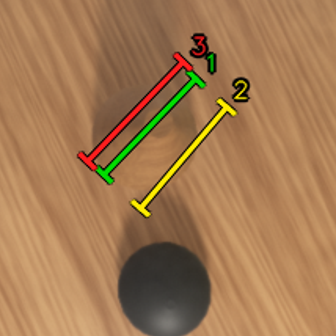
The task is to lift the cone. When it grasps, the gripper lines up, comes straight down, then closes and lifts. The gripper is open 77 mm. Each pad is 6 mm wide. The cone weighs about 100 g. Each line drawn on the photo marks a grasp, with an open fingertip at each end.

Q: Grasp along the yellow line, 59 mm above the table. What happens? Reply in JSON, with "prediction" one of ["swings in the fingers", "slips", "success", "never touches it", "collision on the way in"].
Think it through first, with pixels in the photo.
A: Open fingertips: (140, 208) and (226, 107)
Way in: clear.
Between the pads: nothing. They close 4 mm to the side of it.
Answer: {"prediction": "never touches it"}
